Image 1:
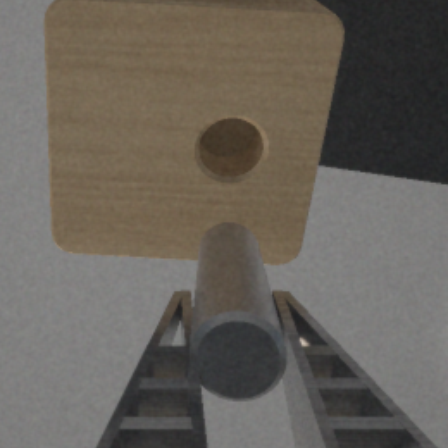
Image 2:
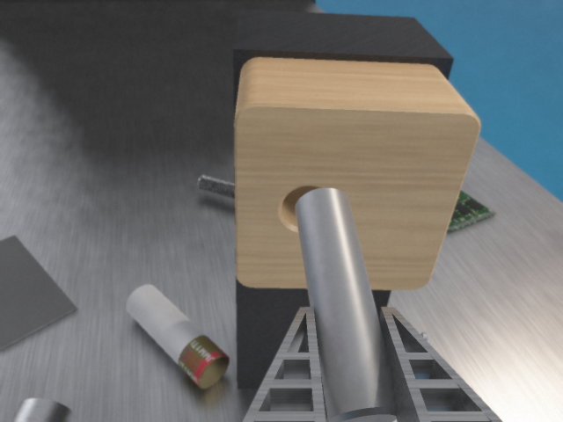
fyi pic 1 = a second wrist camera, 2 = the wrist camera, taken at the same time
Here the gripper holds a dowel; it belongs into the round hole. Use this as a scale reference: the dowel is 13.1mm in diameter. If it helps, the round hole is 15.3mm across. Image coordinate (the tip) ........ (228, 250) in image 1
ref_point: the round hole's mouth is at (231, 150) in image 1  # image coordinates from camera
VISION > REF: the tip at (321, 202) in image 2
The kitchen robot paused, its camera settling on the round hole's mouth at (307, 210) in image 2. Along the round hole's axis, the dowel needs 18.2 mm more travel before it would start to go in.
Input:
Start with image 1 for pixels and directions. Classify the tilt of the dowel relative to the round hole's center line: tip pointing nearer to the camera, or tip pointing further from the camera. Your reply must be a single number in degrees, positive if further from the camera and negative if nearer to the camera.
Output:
18

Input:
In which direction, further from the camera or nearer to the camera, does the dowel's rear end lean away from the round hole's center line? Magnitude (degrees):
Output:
Nearer, 18 deg

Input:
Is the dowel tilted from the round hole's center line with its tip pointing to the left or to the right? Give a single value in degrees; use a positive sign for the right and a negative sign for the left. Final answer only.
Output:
1

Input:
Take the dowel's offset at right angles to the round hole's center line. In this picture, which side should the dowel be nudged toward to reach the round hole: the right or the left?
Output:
It should be nudged toward the right.

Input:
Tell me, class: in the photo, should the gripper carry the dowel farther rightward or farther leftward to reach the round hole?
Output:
It should carry it farther rightward.

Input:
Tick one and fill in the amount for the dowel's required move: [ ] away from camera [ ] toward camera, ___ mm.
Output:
Toward camera, 15.0 mm

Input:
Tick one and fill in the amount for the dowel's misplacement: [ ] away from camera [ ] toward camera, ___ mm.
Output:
Away from camera, 15.0 mm
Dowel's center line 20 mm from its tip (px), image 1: (231, 282)
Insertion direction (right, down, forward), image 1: [0.03, -0.45, 0.89]
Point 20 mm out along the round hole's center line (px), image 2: (313, 256)
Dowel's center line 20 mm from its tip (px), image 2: (336, 275)
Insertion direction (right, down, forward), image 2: [-0.03, -0.59, 0.80]
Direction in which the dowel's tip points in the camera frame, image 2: [-0.11, -0.80, 0.59]
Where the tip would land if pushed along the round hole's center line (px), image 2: (315, 163)
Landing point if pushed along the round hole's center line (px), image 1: (221, 208)

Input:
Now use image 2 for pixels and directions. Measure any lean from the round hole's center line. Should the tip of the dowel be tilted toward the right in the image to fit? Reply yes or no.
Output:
yes

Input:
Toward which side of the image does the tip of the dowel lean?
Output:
Left
